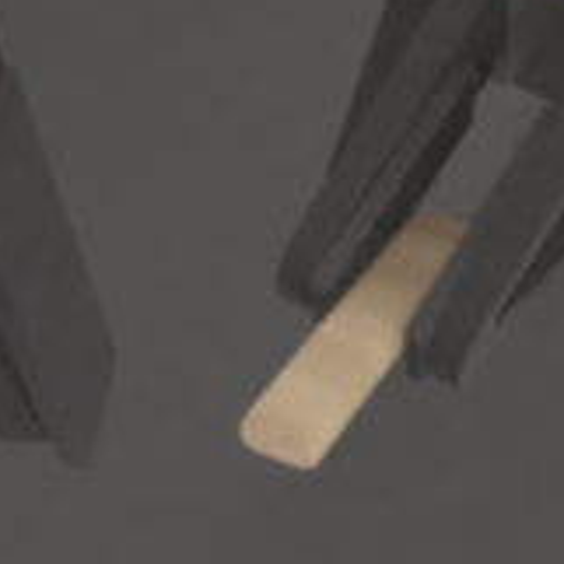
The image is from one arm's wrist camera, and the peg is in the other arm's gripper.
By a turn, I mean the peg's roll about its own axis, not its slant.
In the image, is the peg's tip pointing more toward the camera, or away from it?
toward
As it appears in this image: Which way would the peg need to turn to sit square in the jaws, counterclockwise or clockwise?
clockwise
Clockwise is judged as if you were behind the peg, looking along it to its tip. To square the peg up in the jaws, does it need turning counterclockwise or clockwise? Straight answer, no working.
counterclockwise
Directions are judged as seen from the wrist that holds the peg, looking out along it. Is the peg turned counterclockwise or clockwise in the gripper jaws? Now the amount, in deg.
clockwise, 10°
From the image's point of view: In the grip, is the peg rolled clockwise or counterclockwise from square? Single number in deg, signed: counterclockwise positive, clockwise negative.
10
